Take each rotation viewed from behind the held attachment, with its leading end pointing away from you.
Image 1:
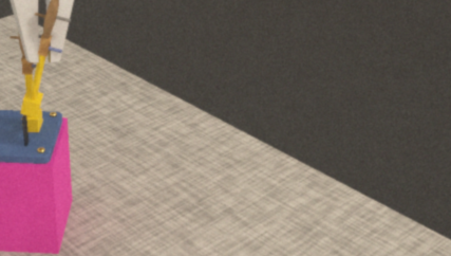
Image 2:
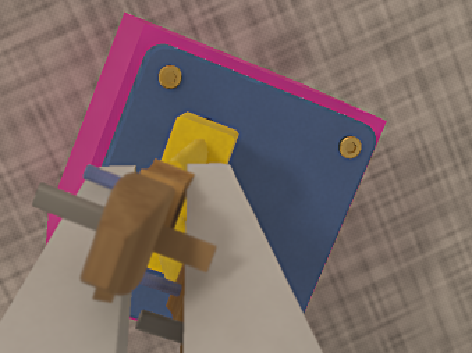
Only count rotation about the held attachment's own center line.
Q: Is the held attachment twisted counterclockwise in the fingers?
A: no
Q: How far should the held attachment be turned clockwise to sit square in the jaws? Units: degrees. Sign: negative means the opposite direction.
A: -22
